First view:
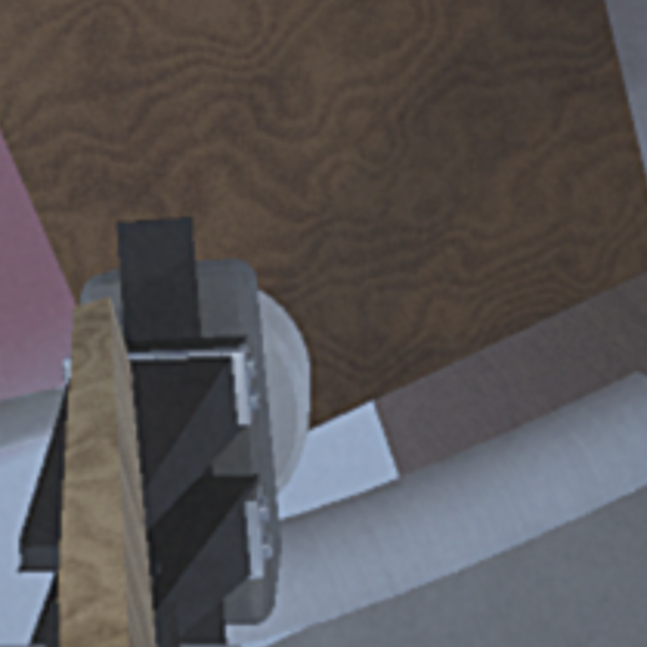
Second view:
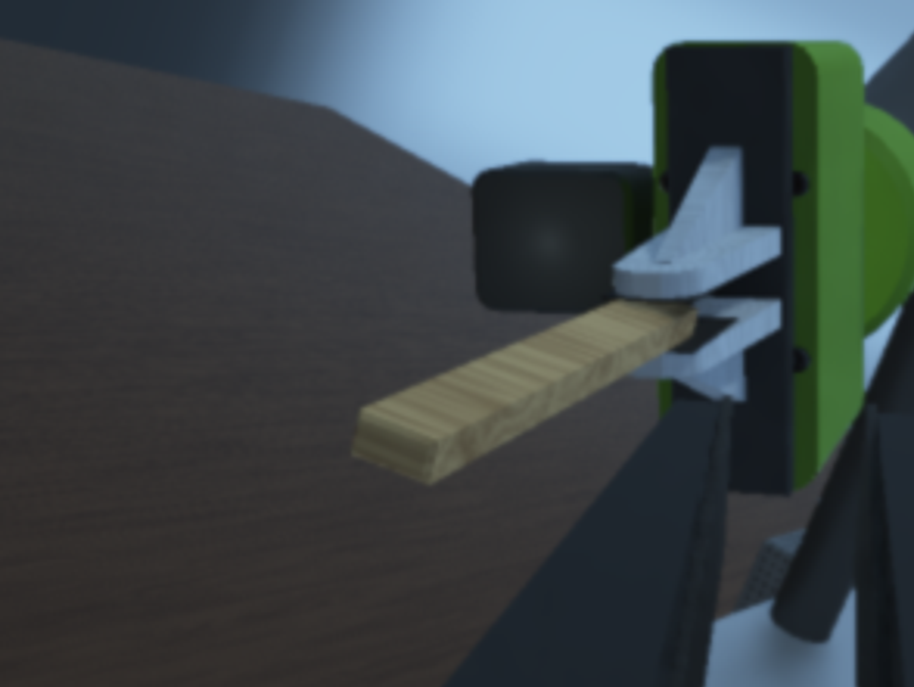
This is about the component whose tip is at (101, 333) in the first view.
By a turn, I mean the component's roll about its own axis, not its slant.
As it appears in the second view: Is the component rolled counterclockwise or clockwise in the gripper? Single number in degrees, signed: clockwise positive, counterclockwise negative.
16
